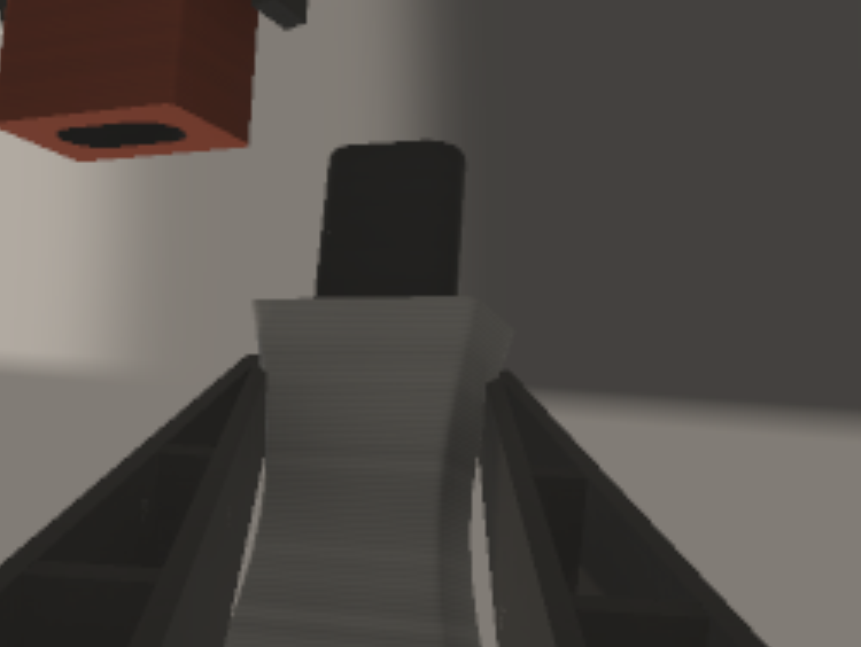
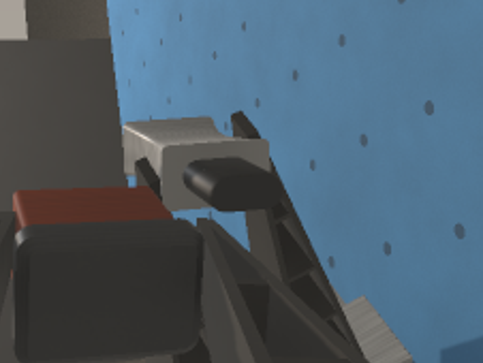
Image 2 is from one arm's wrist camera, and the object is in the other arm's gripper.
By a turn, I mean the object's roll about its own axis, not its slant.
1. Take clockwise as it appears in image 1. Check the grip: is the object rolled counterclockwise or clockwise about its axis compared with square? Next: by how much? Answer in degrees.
counterclockwise, 22°

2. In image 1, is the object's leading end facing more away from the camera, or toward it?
away
